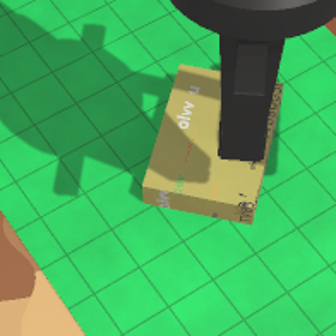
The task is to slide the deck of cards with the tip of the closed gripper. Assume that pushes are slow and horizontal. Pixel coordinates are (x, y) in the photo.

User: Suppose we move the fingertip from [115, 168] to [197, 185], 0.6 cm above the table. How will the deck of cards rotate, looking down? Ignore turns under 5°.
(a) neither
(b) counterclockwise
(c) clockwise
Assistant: b
